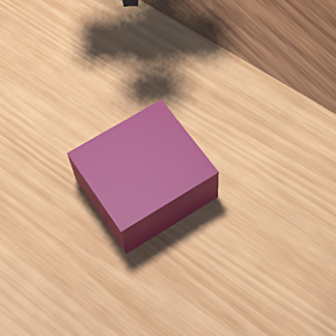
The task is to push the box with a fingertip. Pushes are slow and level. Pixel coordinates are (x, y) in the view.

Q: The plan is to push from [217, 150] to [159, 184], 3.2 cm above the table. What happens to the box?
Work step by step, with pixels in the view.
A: In the view, it goes mostly left.
The center of mass is at [144, 175].
The push's line passes below the center of mass.
Pushing left, below the center of mass, turns it clockwise.
Answer: It slides, and turns clockwise by about 20° (seen from above).
